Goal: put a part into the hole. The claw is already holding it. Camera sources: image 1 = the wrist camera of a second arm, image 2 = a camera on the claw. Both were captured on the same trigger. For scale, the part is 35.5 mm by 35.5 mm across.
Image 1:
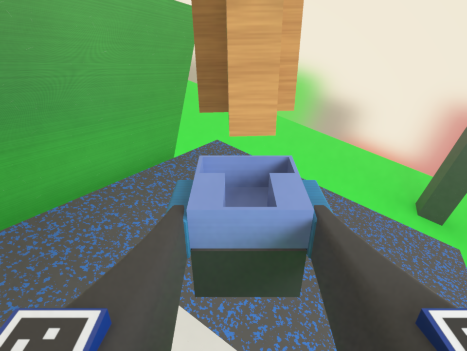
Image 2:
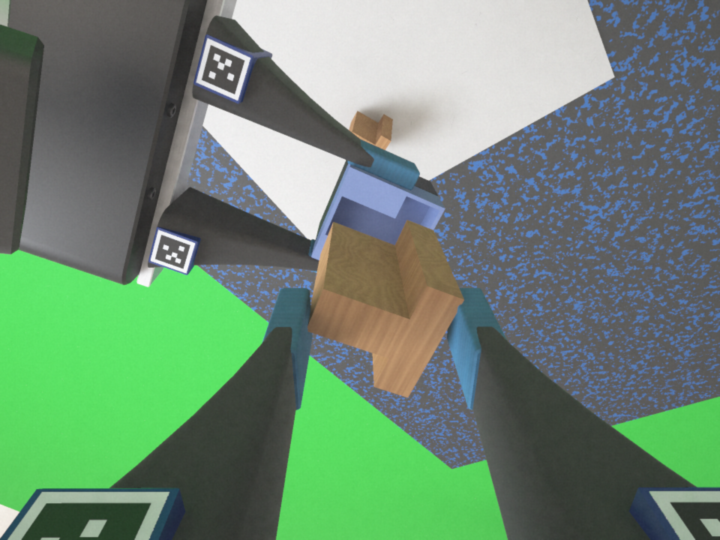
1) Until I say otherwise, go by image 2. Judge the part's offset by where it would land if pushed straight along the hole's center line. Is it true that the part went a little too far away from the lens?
No

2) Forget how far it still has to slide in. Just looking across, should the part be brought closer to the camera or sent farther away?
farther away

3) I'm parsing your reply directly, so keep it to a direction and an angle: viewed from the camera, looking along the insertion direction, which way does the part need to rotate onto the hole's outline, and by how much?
clockwise 2°

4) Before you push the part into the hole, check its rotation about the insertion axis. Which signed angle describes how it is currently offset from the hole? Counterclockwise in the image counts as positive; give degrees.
+2°

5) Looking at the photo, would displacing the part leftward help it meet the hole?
No

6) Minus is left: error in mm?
-2.9 mm
